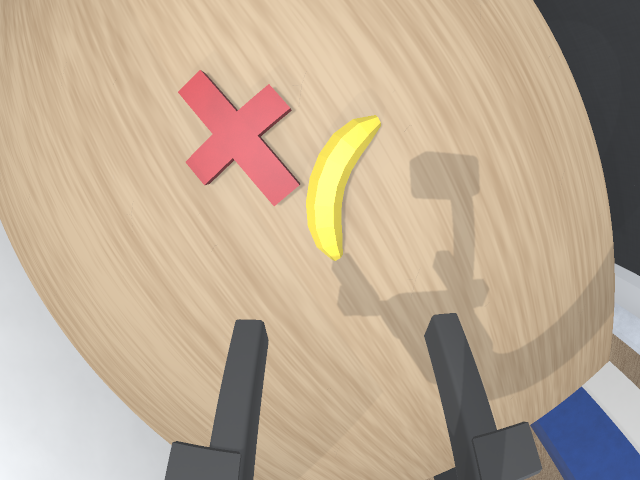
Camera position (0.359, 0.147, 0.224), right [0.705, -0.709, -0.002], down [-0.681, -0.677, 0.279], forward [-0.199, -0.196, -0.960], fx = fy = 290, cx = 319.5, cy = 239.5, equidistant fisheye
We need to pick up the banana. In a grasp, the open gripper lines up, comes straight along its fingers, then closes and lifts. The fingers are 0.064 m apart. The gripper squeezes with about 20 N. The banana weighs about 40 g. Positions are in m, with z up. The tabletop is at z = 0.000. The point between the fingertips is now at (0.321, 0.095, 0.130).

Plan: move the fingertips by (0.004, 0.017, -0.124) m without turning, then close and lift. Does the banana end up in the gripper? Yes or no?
Yes
